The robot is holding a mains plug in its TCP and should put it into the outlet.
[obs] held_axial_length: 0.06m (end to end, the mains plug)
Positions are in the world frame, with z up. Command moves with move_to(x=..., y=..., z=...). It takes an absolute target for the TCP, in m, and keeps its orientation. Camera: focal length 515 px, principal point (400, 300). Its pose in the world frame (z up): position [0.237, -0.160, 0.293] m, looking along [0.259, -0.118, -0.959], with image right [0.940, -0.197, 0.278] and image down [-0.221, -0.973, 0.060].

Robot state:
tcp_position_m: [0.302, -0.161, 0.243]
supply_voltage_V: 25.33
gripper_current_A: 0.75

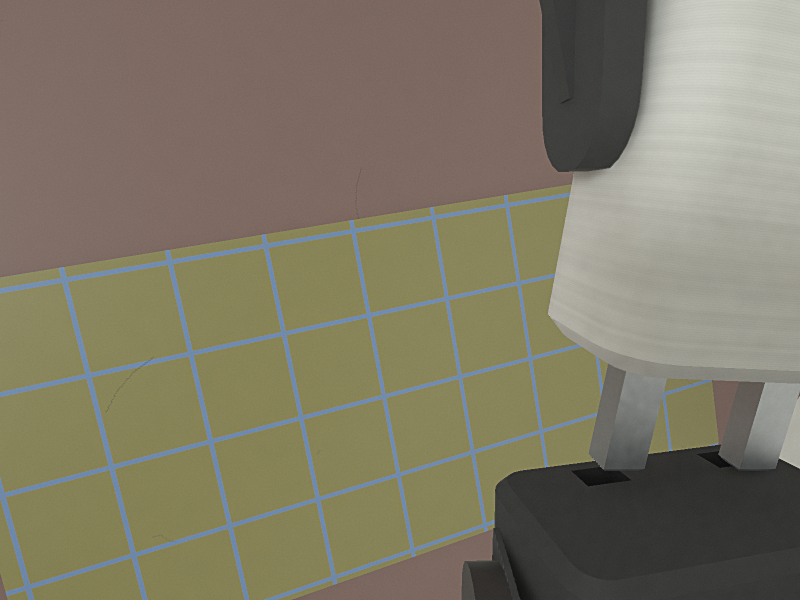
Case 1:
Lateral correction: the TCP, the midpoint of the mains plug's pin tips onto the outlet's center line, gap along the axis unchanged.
move_to(x=0.302, y=-0.161, z=0.240)
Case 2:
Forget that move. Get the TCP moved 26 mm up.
move_to(x=0.302, y=-0.161, z=0.269)
